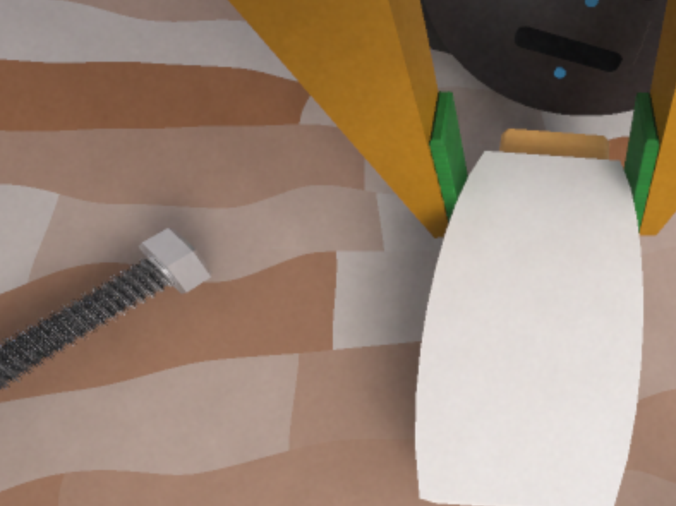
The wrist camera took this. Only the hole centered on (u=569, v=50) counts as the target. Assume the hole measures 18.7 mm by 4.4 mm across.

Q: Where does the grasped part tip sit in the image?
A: (555, 138)

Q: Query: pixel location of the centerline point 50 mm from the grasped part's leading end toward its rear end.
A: (521, 471)

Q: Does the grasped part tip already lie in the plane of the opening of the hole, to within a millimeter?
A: no

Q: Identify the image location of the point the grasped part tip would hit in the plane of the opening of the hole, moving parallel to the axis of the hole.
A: (555, 84)

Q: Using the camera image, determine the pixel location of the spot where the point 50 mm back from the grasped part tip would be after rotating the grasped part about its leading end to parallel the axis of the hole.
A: (557, 468)

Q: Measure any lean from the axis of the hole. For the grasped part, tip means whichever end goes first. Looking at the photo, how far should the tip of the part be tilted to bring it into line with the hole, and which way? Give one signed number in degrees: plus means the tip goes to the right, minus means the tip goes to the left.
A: -5°

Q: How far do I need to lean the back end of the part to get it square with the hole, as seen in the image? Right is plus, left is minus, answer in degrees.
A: 5°

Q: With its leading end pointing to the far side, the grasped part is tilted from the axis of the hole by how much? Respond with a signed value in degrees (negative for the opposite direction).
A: -3

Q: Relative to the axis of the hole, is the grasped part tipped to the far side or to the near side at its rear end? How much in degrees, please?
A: far side, 3°

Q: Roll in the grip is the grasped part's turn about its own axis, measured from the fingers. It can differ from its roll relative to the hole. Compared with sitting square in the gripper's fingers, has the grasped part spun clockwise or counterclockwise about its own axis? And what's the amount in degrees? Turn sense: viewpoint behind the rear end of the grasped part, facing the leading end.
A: 0°

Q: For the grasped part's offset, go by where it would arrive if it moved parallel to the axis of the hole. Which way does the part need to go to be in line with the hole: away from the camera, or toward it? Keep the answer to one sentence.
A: It needs to go toward the camera.

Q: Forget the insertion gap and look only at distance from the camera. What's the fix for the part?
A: Move it toward the camera.

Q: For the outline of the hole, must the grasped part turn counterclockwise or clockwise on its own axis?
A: clockwise
